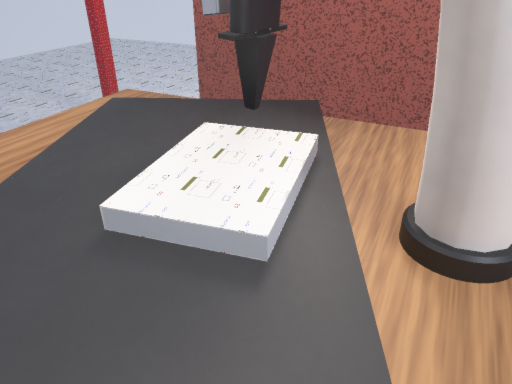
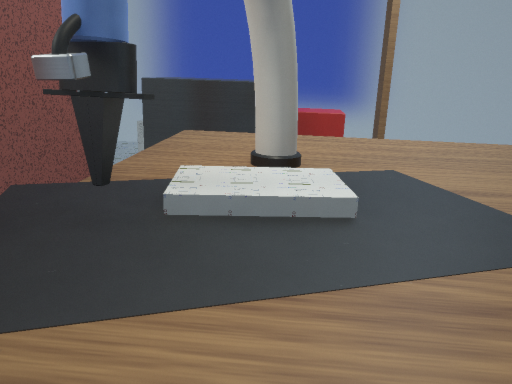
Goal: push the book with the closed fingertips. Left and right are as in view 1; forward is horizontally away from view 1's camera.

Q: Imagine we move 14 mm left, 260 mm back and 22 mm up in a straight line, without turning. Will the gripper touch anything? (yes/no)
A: no
